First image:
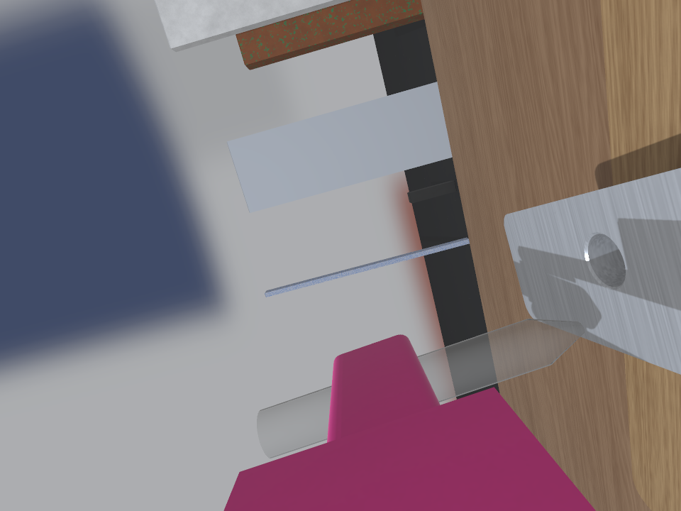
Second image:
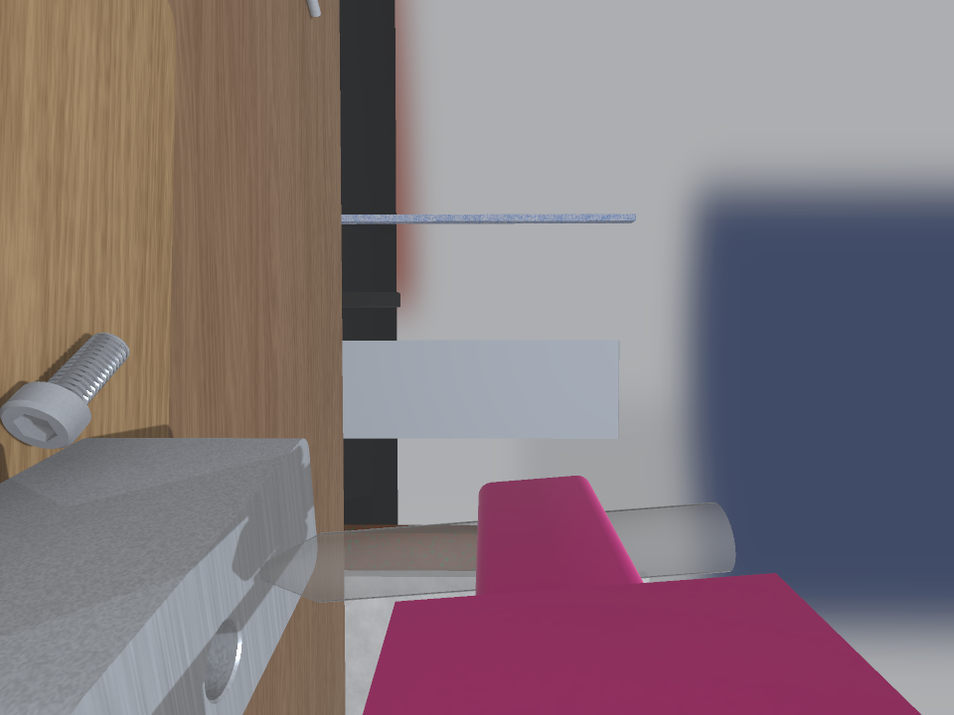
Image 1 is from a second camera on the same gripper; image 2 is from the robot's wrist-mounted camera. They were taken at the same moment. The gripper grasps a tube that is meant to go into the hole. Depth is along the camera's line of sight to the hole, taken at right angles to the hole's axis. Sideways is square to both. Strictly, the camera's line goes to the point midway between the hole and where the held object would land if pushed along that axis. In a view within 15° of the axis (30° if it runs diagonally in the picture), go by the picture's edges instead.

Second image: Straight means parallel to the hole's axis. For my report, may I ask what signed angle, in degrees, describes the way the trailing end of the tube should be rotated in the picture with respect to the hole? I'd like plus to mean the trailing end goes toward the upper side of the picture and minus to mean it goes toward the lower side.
-4°
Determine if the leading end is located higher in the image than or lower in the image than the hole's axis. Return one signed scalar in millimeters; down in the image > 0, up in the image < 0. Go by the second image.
-15.0
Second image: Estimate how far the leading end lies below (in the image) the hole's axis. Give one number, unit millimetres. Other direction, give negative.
-15.0
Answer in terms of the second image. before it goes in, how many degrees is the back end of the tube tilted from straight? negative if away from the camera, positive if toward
+3°
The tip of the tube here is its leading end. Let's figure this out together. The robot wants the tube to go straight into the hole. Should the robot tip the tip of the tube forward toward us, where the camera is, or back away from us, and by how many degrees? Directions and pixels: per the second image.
Forward toward us, 3 degrees.
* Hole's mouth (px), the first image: (603, 261)
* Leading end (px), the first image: (580, 327)
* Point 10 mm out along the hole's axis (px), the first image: (562, 271)
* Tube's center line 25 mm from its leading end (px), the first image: (486, 359)
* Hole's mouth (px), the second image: (224, 658)
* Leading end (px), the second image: (263, 571)
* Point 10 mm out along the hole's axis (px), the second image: (277, 658)
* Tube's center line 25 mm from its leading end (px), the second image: (393, 561)
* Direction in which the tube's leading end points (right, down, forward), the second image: [-1.00, 0.08, 0.02]
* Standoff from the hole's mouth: 7.1 mm
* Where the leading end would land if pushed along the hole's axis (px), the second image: (225, 571)
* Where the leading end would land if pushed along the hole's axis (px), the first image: (608, 320)
